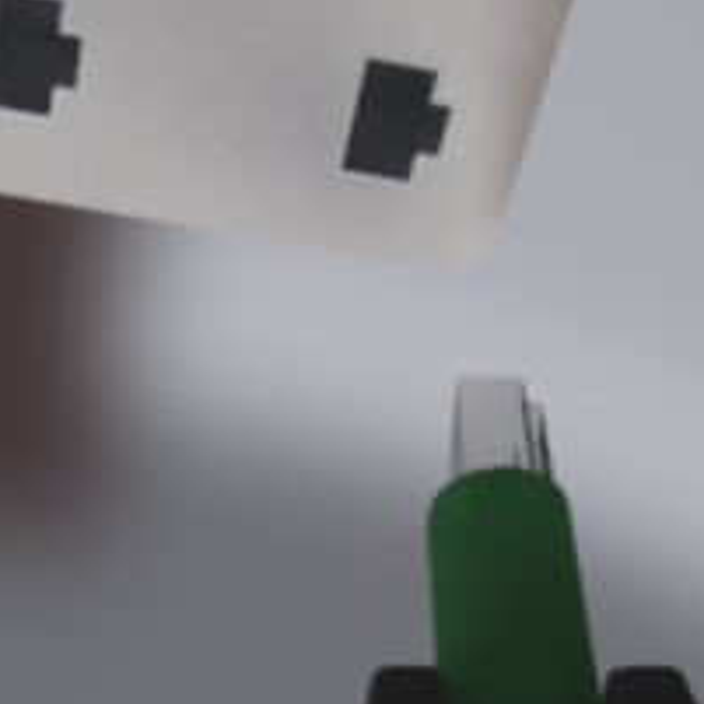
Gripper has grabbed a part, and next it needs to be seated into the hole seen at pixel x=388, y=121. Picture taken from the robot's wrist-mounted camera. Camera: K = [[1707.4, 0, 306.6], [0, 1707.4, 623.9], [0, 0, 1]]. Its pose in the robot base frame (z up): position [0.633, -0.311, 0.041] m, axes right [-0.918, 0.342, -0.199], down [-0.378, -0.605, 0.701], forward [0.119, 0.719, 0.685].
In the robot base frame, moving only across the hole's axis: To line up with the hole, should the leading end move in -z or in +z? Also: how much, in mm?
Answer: -z, 22 mm
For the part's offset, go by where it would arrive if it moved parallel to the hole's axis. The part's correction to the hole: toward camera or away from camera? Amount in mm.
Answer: Toward camera, 25 mm.
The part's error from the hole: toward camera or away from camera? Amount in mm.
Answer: Away from camera, 25 mm.
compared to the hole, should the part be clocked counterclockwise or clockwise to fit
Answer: clockwise
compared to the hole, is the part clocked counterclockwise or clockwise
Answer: counterclockwise
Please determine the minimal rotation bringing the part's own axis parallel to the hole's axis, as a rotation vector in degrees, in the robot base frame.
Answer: [1, 0, 0]
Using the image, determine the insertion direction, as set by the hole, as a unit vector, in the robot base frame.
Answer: [0.35, 0.94, 0.00]
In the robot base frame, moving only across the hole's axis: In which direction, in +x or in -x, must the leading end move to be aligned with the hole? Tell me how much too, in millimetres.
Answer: +x, 14 mm
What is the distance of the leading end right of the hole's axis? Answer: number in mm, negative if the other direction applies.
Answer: 6
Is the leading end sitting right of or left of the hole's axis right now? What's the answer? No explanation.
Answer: right
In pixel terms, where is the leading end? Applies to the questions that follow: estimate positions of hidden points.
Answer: [485, 421]
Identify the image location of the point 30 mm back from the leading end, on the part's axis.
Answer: [510, 633]
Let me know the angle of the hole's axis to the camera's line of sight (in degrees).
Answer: 28°
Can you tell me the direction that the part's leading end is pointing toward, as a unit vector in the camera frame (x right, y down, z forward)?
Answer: [0.00, -0.71, 0.70]
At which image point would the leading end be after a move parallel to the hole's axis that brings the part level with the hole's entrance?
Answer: [473, 326]
